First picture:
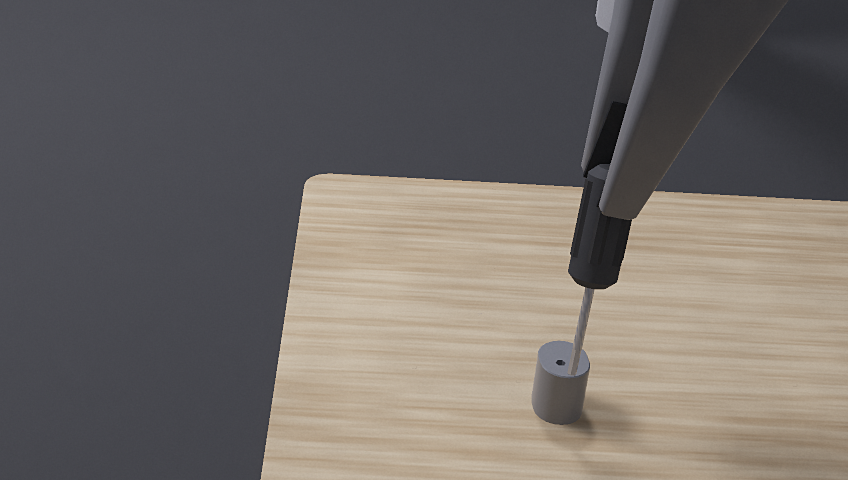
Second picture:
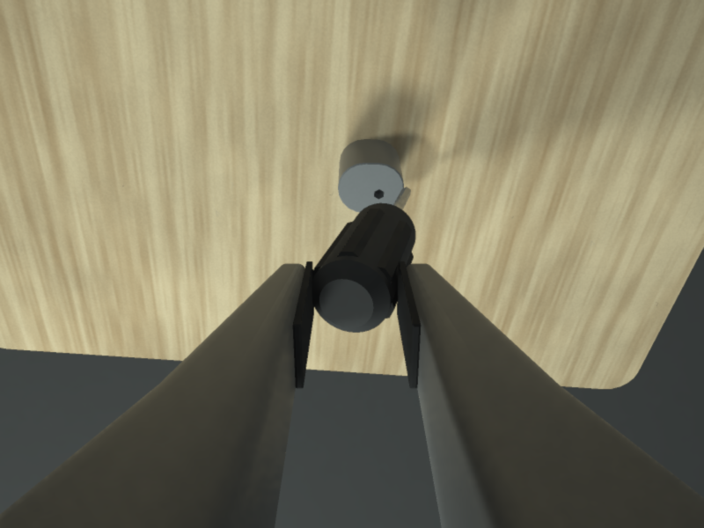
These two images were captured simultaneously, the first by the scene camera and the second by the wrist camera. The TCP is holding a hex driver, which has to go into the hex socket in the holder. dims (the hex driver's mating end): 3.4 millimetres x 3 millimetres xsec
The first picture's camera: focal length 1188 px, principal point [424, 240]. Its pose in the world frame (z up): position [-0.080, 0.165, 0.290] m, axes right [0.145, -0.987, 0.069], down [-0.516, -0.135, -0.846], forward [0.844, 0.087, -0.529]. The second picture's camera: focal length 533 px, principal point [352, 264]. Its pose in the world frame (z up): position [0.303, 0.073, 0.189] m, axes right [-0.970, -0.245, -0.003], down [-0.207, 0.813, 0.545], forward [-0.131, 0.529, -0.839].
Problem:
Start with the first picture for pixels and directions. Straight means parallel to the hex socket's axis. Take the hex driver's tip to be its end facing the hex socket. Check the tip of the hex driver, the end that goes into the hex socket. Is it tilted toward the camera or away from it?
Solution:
Toward the camera

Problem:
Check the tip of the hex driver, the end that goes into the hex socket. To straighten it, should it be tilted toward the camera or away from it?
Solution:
Away from it

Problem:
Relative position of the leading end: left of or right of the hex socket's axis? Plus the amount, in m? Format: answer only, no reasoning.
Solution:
Right, 0.005 m

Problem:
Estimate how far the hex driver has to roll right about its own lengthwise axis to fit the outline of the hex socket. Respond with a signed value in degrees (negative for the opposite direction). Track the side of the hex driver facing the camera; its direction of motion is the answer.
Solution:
-1

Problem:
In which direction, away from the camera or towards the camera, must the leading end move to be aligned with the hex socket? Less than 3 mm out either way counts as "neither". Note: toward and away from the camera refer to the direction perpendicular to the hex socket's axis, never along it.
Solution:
Away

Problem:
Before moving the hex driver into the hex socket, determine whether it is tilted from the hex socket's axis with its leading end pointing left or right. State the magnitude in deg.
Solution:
Left, 2°

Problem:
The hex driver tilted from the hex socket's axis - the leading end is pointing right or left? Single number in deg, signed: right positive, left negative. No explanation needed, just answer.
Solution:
-2
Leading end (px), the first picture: [571, 374]
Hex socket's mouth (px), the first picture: [560, 362]
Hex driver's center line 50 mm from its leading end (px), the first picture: [599, 244]
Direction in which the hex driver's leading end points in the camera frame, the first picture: [-0.16, 0.95, 0.28]
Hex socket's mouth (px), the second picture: [379, 194]
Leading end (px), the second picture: [406, 191]
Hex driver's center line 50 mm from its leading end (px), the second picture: [374, 251]
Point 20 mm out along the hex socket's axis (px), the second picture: [381, 222]
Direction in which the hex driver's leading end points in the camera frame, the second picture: [0.25, -0.42, 0.87]
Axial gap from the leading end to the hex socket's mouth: 0.002 m
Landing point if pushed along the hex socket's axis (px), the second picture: [405, 189]
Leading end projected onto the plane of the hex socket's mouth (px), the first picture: [570, 378]
